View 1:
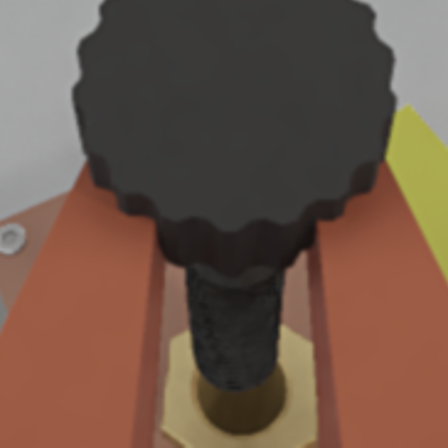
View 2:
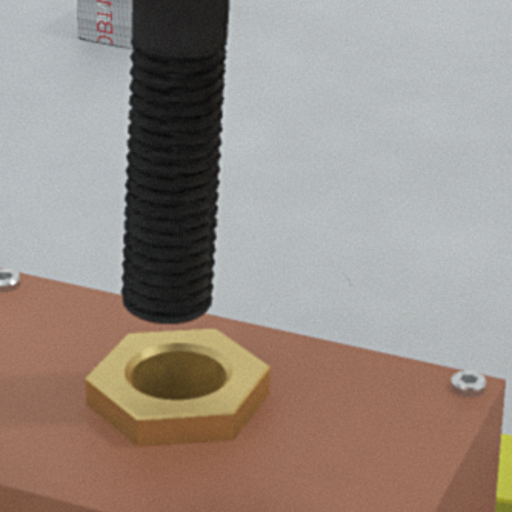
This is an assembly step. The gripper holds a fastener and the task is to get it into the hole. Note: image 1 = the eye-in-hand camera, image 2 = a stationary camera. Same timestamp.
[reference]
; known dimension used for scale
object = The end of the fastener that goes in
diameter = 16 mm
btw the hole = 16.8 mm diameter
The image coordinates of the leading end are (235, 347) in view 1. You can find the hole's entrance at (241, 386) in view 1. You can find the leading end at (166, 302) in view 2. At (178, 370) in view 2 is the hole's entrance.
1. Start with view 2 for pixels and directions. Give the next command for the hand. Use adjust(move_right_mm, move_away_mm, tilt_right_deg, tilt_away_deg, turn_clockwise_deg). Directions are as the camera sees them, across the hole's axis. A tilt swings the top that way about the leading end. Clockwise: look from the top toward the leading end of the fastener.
adjust(2.0, -1.1, -3, 1, 0)
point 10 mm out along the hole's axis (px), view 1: (240, 366)
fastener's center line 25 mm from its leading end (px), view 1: (235, 296)
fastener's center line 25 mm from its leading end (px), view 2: (172, 173)
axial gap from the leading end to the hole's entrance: 1.3 cm
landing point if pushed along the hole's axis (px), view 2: (167, 367)
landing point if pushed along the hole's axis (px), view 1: (237, 374)
